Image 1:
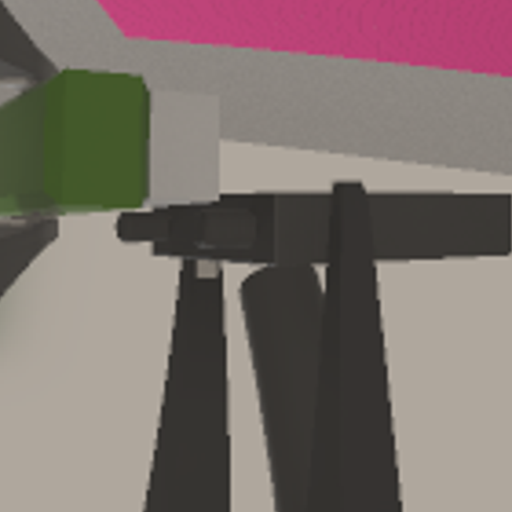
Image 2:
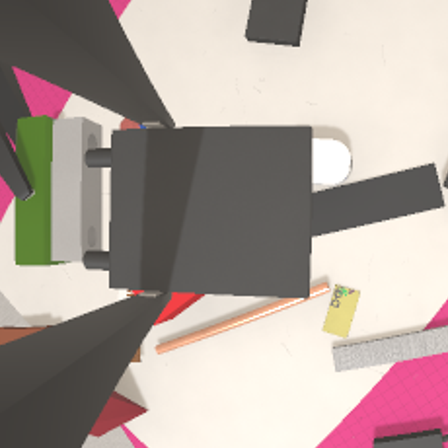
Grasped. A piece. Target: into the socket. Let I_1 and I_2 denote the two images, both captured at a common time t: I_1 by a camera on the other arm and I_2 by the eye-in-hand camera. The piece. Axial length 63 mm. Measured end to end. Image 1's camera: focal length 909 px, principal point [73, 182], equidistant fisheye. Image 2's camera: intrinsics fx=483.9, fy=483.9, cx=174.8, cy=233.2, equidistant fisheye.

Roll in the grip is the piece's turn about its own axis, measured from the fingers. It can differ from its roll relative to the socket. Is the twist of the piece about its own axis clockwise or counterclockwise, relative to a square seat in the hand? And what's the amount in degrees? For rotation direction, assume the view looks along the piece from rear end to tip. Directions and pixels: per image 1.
0°
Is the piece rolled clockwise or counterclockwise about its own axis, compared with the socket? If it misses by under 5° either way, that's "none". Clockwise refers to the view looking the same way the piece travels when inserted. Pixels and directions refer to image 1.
none
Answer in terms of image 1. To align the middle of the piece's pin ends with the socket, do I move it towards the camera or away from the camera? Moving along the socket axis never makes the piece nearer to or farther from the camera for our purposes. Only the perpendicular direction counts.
Towards
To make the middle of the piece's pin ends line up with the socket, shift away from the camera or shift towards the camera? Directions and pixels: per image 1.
Towards
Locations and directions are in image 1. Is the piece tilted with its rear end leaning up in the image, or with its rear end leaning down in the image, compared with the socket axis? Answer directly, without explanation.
Up
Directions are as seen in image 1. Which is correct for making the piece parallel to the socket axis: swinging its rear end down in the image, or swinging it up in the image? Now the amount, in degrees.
Down, 2°
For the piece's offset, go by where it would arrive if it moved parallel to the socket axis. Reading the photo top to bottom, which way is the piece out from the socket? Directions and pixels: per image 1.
Toward the bottom
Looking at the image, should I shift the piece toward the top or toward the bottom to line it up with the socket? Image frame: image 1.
Shift it toward the top of the image.
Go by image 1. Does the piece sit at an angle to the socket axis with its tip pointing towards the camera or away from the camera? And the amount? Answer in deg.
Towards, 2°
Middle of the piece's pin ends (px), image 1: [156, 228]
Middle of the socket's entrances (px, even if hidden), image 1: [154, 161]
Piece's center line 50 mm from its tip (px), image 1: [385, 224]
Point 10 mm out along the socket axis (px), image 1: [209, 164]
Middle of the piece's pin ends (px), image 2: [86, 208]
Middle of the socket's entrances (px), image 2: [91, 190]
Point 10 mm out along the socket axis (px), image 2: [121, 188]
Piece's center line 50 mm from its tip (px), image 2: [261, 211]
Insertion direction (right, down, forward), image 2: [-0.96, 0.00, 0.28]
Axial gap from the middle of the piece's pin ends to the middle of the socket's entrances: 3.5 mm
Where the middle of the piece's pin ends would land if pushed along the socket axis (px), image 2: [76, 209]
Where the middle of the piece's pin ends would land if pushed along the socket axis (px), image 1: [137, 227]
